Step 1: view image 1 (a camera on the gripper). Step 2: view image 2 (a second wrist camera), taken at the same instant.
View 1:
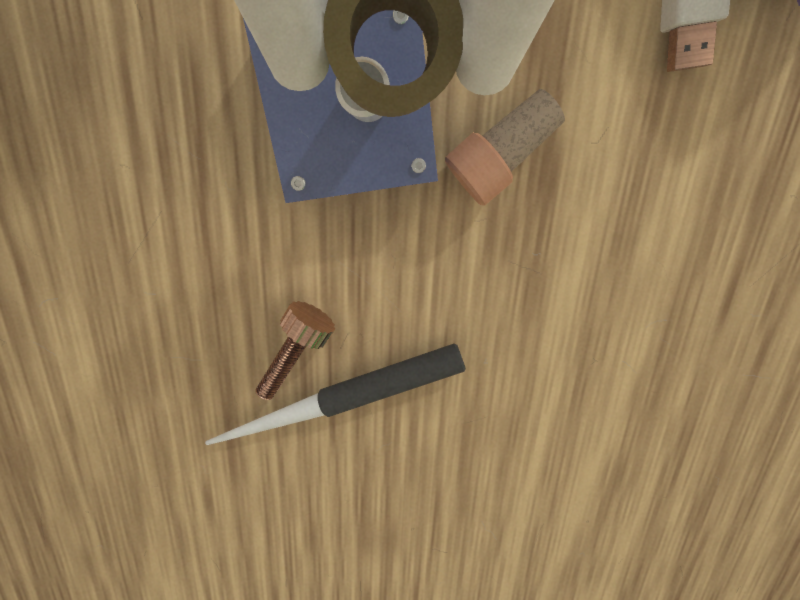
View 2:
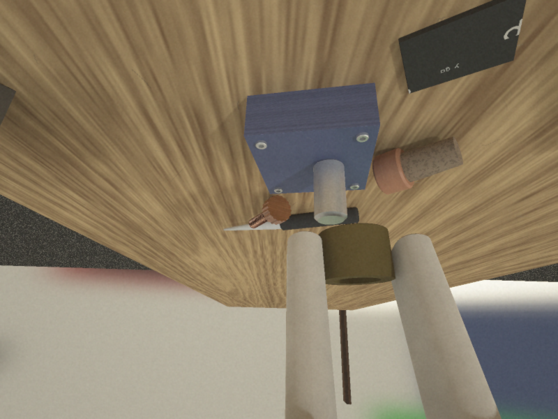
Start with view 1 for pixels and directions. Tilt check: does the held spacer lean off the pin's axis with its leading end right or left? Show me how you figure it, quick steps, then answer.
Leading end at [390, 53]
10 mm back along its center line: [392, 44]
If it were straight, that would be at [390, 43]
The difference has a component of 2.1 px right
At about 5.12 px/mm, that's 2.1 / 5.12 = 0.4 mm
Its rear end leans asin(0.4 / 10) = 2° that way, so its leading end points left
Final answer: left
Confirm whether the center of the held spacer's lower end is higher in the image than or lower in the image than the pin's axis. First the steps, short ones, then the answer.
Leading end at [390, 53], pin at [362, 86]
Gap along the axis ≈ 7.2 mm
Pushed straight on, it lands at [390, 60]
Its miss has a component of 27.0 px up in the image
Scale that way ≈ 4.77 px/mm
Offset = 27.0 / 4.77 = 5.7 mm
Final answer: higher
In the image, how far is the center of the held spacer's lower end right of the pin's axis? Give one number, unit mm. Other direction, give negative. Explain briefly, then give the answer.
Leading end at [390, 53], pin at [362, 86]
Gap along the axis ≈ 7.2 mm
Pushed straight on, it lands at [390, 60]
Its miss has a component of 29.1 px right
Scale that way ≈ 4.24 px/mm
Offset = 29.1 / 4.24 = 6.9 mm
Final answer: 6.9
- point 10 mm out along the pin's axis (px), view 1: [359, 80]
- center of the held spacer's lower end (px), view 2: [352, 233]
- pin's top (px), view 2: [330, 220]
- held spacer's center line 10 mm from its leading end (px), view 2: [355, 260]
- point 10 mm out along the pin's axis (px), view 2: [331, 244]
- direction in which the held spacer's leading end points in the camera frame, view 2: [-0.02, -0.93, 0.36]
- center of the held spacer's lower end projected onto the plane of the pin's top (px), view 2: [350, 215]
